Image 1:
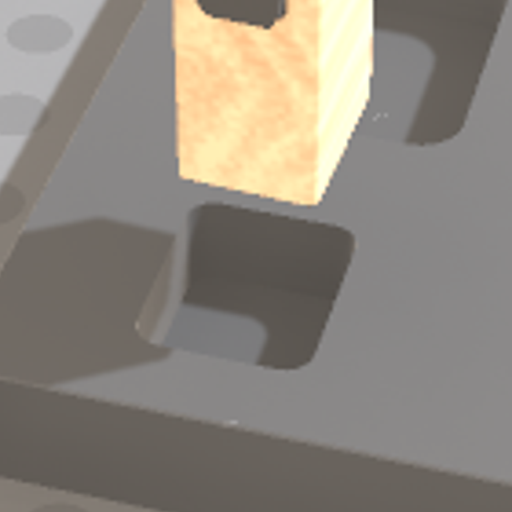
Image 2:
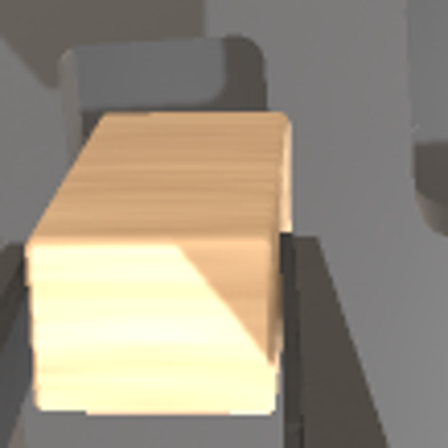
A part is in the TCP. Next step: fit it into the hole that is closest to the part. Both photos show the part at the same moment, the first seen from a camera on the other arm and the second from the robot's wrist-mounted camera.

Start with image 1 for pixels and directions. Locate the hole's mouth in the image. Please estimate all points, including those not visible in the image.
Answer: (248, 283)
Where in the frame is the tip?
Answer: (275, 136)
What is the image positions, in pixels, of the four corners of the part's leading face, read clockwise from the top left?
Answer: (240, 70), (365, 96), (312, 206), (182, 178)
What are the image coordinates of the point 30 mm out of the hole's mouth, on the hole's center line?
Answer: (251, 68)
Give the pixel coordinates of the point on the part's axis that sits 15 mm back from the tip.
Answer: (276, 25)
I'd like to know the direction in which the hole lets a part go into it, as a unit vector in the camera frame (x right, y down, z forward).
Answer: [-0.03, 0.67, 0.74]
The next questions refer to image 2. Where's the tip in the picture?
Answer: (196, 180)
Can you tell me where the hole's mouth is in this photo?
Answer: (165, 121)
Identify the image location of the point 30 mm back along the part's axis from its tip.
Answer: (160, 295)
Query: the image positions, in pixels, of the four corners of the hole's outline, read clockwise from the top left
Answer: (55, 47), (262, 34), (274, 194), (72, 206)
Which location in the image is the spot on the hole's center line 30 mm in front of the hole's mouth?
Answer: (136, 210)
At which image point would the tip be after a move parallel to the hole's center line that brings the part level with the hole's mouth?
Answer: (207, 130)
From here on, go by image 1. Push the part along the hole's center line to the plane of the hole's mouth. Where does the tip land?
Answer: (272, 258)
